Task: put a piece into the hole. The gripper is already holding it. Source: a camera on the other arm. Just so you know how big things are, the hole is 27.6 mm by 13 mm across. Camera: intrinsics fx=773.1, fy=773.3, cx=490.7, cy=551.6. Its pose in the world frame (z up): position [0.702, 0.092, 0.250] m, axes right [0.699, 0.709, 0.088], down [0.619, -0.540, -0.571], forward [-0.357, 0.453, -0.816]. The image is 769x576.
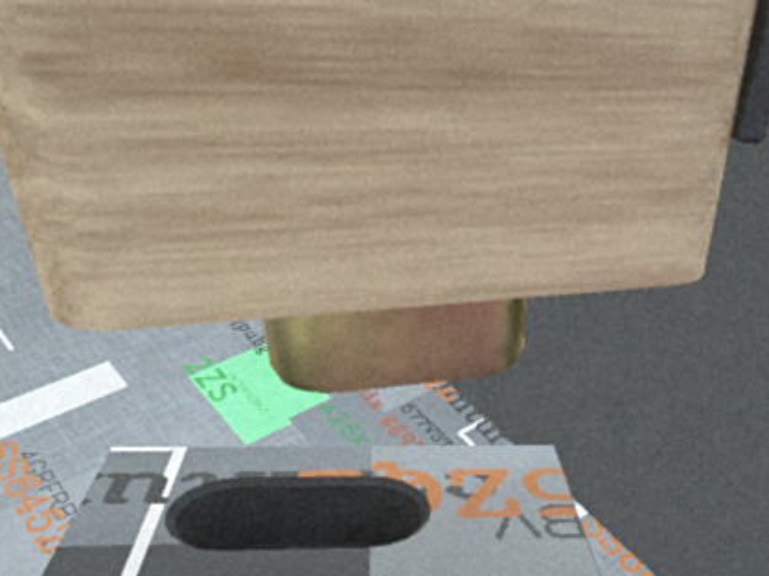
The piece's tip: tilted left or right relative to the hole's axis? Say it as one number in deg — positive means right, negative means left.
1.0
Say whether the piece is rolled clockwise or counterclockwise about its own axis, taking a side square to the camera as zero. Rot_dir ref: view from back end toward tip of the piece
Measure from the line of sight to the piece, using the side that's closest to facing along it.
counterclockwise
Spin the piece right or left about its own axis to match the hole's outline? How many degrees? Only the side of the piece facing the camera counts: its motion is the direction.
left, 13.0 degrees
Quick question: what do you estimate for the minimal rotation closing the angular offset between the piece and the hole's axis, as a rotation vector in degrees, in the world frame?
[0, 1, 0]
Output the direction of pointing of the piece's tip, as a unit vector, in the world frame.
[0.26, -0.19, -0.95]
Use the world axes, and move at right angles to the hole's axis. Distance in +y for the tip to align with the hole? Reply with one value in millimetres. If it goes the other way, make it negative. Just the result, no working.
-9
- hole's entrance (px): [301, 510]
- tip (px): [400, 363]
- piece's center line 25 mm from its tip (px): [390, 73]
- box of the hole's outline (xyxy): [173, 479, 422, 546]
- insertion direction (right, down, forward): [-0.06, 0.80, 0.60]
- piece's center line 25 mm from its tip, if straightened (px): [396, 74]
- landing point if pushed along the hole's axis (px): [402, 510]
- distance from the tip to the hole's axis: 11 mm
